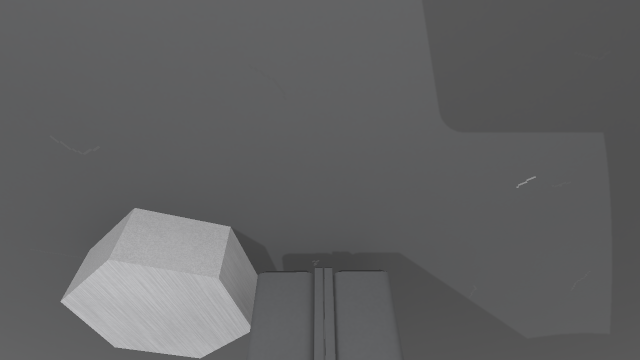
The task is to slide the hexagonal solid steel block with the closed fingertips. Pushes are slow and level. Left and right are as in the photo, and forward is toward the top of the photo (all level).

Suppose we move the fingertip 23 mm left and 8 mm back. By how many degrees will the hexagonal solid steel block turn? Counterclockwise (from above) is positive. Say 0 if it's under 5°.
-21

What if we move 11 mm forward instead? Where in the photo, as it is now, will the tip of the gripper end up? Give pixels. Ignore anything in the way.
(324, 265)
